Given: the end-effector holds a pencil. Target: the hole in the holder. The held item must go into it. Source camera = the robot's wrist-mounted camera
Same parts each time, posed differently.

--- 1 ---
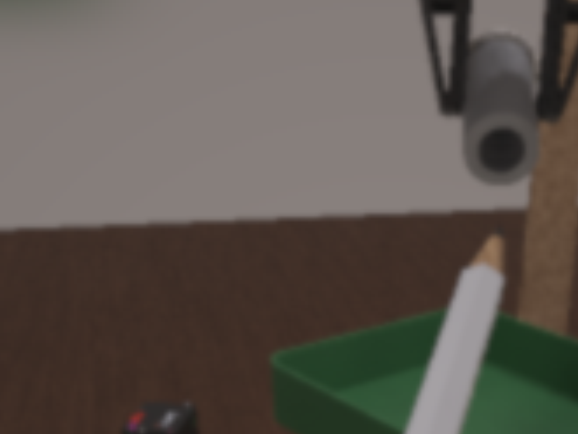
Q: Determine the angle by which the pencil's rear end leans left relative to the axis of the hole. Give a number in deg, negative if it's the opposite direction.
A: +11
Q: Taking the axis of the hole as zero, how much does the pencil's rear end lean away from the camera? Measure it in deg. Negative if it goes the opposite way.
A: -3
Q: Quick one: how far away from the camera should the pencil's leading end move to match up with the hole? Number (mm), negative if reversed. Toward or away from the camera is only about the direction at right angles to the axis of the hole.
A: -5.1

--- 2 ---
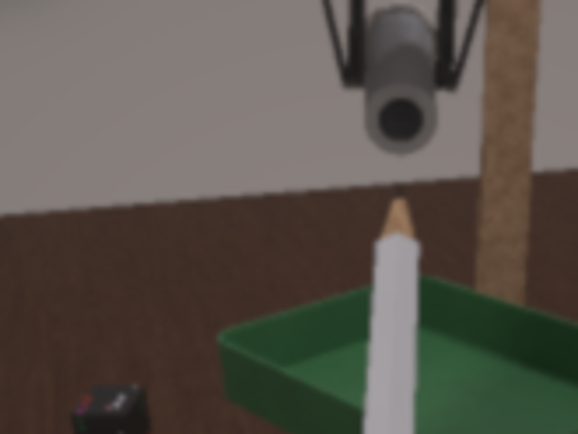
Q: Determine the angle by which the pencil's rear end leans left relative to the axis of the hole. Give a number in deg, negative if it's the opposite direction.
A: +2
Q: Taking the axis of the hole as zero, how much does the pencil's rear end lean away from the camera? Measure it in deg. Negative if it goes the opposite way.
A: +2
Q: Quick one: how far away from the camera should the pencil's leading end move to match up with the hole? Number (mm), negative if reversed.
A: +1.8
